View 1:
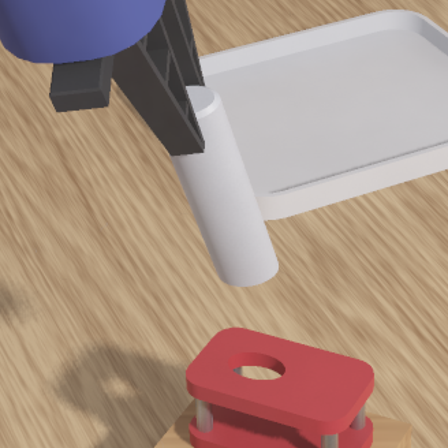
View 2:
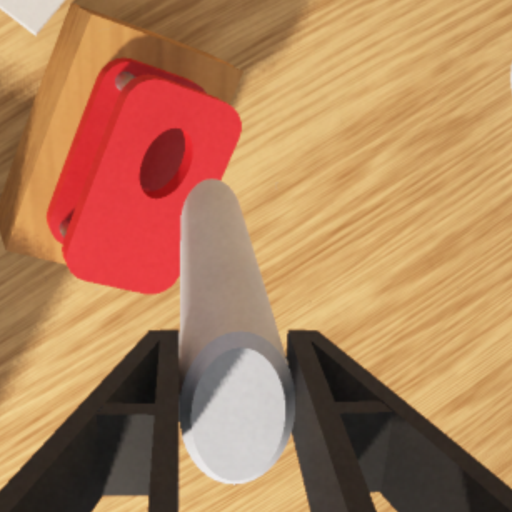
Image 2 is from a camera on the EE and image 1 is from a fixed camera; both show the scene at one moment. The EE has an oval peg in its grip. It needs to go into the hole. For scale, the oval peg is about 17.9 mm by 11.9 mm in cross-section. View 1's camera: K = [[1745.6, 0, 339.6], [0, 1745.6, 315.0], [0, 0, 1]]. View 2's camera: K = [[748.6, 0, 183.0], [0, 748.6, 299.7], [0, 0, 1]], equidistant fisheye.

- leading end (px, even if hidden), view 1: [249, 271]
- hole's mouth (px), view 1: [256, 365]
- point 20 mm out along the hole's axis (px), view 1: [254, 312]
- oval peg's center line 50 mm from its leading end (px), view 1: [208, 163]
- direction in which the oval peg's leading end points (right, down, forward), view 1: [0.17, 0.55, 0.82]
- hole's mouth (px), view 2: [166, 163]
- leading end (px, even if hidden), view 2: [211, 222]
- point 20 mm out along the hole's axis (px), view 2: [196, 194]
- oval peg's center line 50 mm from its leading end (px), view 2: [225, 321]
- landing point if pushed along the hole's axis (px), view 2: [152, 161]
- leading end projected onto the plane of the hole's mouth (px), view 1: [252, 372]
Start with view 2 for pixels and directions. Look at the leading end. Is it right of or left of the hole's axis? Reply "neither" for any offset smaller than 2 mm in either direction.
left
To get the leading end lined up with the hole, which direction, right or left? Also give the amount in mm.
right, 3.3 mm
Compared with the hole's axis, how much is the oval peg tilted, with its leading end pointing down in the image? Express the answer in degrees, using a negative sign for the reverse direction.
10
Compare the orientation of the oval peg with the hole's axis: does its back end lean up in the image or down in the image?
up
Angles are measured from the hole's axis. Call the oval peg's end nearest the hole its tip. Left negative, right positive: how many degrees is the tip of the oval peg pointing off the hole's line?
20°
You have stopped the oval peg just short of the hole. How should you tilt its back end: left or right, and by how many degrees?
Right, 20°
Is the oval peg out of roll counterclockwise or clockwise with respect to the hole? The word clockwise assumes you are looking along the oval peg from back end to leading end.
counterclockwise
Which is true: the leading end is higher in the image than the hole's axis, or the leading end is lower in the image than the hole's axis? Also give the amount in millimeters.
higher, 1.0 mm
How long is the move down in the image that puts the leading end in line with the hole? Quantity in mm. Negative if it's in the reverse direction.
1.0
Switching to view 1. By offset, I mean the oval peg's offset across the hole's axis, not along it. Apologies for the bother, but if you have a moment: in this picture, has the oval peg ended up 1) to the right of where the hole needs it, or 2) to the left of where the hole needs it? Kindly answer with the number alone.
2
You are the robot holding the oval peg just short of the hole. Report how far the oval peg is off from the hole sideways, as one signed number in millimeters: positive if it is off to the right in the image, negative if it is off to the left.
-1.2 mm
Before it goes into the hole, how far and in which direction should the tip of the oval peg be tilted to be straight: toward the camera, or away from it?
19° toward the camera
